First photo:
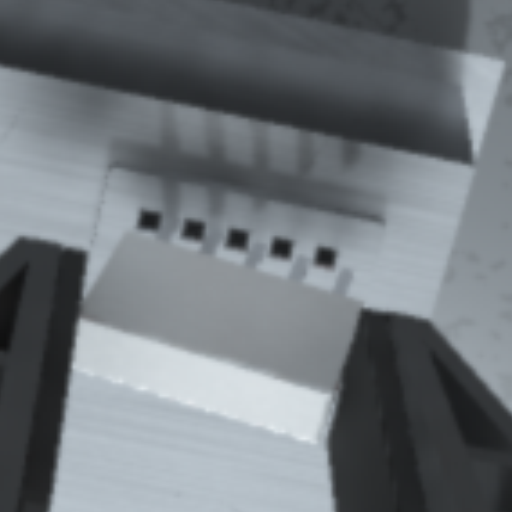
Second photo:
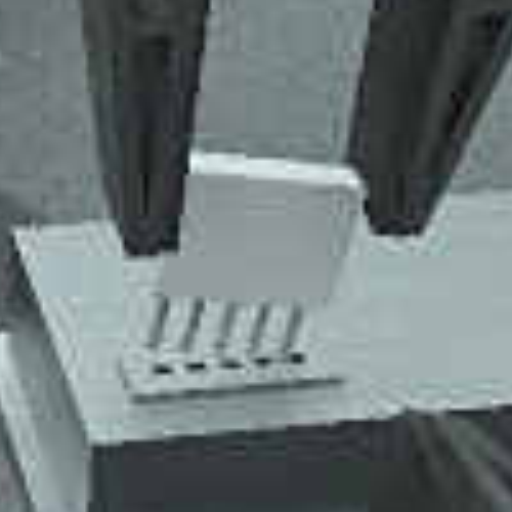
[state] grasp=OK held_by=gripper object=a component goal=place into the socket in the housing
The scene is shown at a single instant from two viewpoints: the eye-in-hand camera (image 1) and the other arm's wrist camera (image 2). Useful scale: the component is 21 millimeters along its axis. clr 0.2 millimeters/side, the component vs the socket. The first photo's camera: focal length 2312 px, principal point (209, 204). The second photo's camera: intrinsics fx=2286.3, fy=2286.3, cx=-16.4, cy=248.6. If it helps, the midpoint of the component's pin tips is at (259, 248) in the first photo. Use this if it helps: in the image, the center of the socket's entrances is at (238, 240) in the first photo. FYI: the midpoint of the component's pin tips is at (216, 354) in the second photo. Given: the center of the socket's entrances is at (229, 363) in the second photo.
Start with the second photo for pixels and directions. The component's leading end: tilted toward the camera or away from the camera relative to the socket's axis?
toward
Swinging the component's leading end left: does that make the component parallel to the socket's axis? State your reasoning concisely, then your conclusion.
Leading end at (216, 354)
20 mm back along its center line: (269, 180)
If it were straight, that would be at (232, 181)
The difference has a component of 36.4 px right
At about 10.47 px/mm, that's 36.4 / 10.47 = 3.5 mm
Its back end leans asin(3.5 / 20) = 10° that way, so its leading end points left
So: no
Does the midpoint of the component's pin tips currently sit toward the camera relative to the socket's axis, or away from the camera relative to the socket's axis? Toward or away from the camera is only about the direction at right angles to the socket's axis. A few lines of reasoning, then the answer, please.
The second photo: leading end at (216, 354), socket at (229, 363)
The first photo: leading end at (259, 248), socket at (238, 240)
Let g be the gap along the axis, d the offset away from the second photo's camera, and s the offset to the right in the second photo
s ≈ -1.4 mm
In the second photo it looks 0.8 mm out along the axis: 0.83 g + 0.56 d = 0.8
In the first photo it looks 1.7 mm across the axis (right is positive): -0.48 d - 0.88 s = 1.7
Solving: g = 1.6 mm, d = -1.0 mm
So: toward
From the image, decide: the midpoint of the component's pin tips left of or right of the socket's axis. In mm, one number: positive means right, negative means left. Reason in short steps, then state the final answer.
Leading end at (216, 354), socket at (229, 363)
Gap along the axis ≈ 1.6 mm
Pushed straight in, it lands at (215, 367)
Its miss has a component of 13.6 px left
Scale that way ≈ 9.96 px/mm
Offset = 13.6 / 9.96 = 1.4 mm
So: -1.4
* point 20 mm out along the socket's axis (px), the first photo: (231, 369)
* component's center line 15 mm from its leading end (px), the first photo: (216, 338)
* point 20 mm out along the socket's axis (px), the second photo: (245, 192)
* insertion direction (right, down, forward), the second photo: [-0.02, 0.85, 0.53]
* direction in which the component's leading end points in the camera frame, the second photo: [-0.21, 0.86, 0.47]
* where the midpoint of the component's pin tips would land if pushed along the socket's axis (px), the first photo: (259, 239)
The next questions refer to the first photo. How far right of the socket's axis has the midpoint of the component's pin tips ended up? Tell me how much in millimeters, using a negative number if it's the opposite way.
1.7
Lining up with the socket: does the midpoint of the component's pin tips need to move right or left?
left
